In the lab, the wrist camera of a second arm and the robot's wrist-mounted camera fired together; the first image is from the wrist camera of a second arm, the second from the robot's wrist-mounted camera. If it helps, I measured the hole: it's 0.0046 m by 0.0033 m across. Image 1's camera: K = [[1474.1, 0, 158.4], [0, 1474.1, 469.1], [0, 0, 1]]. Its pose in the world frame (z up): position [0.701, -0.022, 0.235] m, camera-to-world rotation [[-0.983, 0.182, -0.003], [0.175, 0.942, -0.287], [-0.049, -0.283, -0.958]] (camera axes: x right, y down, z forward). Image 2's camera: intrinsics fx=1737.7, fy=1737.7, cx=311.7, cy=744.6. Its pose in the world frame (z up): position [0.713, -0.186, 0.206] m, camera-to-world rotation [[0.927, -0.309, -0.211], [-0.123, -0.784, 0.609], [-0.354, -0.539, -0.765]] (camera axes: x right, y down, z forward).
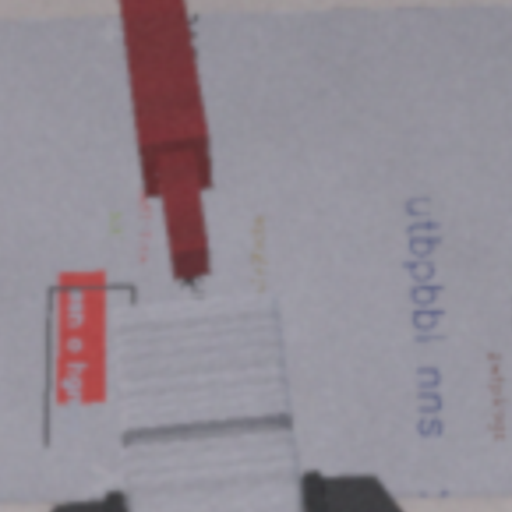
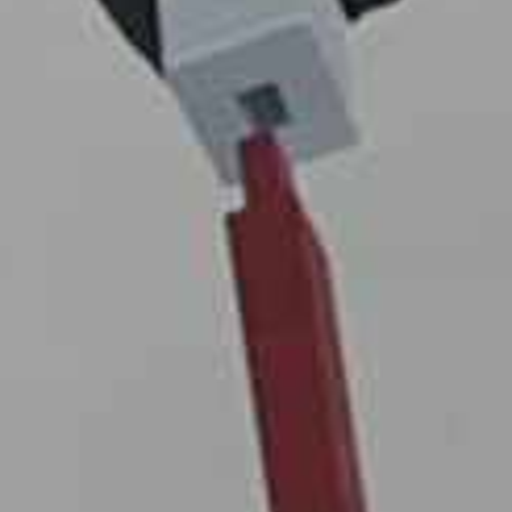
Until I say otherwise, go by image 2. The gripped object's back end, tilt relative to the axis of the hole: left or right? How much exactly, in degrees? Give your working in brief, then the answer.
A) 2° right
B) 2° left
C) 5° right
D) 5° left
Tip at [264, 153]
30 mm back along its center line: [310, 456]
If it were straight, that would be at [298, 473]
The difference has a component of 13.6 px right
At about 14.73 px/mm, that's 13.6 / 14.73 = 0.9 mm
Its back end leans asin(0.9 / 30) = 2° that way, so its tip points left
Final answer: A
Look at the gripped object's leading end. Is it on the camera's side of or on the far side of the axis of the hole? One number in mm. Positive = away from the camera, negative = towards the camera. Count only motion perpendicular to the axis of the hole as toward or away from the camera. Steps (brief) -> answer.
Image 2: tip at [264, 153], hole at [264, 108]
Image 1: tip at [190, 264], hole at [199, 345]
Let g be the gap along the axis, d the offset away from image 2's camera, and s the offset to the right in image 2
s ≈ -0.4 mm
In image 2 it looks 3.2 mm out along the axis: 0.68 g + 0.74 d = 3.2
In image 1 it looks 6.2 mm out along the axis: 0.86 g - 0.49 d - 0.14 s = 6.2
Solving: g = 6.3 mm, d = -1.5 mm
Final answer: -1.5
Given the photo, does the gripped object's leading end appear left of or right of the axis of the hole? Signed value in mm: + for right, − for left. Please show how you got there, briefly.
Tip at [264, 153], hole at [264, 108]
Gap along the axis ≈ 6.3 mm
Pushed straight in, it lands at [257, 94]
Its miss has a component of 5.7 px left
Scale that way ≈ 12.78 px/mm
Offset = 5.7 / 12.78 = 0.4 mm
Final answer: -0.4
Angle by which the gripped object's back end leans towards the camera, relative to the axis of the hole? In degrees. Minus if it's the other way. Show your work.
Tip at [264, 153]
30 mm back along its center line: [310, 456]
If it were straight, that would be at [298, 473]
The difference has a component of 14.3 px towards the camera
At about 8.85 px/mm, that's 14.3 / 8.85 = 1.6 mm
Its back end leans asin(1.6 / 30) = 3° that way, so its tip points away from the camera
Final answer: 3
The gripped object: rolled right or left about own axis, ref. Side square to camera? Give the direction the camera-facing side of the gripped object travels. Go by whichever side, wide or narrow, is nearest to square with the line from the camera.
left
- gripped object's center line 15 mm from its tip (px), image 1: [166, 105]
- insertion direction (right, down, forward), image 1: [0.07, 0.90, -0.43]
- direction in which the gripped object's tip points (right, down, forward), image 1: [0.12, 0.91, -0.40]
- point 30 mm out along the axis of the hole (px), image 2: [298, 412]
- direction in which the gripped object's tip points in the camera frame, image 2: [-0.12, -0.85, 0.51]
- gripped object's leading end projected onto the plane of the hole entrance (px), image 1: [198, 335]
